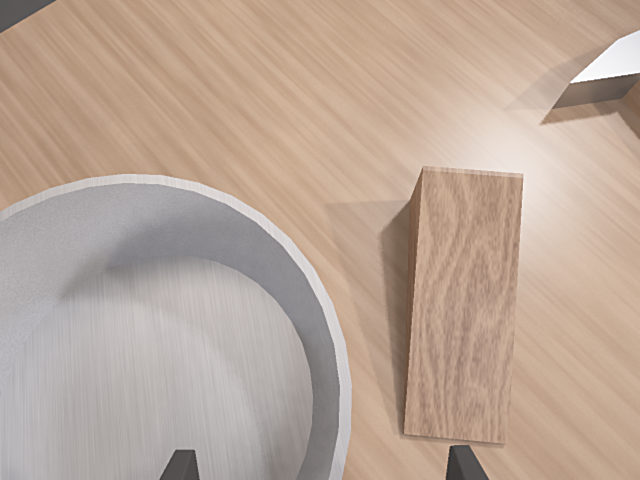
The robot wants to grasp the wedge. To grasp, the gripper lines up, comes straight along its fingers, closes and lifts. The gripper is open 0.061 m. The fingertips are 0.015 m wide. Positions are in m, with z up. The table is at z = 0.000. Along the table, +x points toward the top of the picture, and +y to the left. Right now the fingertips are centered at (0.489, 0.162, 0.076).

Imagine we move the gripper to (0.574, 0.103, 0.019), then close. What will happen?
It's held firmly, and lifts cleanly.
